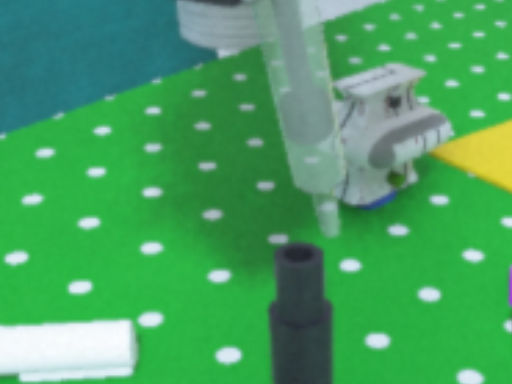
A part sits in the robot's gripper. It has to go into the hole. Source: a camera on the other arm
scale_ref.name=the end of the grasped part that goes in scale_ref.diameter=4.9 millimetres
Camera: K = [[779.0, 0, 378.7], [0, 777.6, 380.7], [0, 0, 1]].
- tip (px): [330, 230]
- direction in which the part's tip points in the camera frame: [0.09, 0.53, 0.85]
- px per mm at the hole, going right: 4.6
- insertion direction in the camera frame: [-0.04, 0.77, 0.63]
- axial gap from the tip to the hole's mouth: 4 mm
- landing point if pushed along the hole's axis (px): [330, 244]
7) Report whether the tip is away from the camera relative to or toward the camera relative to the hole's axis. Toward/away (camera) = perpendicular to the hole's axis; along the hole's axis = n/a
away
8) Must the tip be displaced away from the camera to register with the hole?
no
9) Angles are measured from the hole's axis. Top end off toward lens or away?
toward
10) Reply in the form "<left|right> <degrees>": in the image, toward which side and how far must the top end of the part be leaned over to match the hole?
right 8
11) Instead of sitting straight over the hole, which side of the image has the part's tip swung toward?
Right
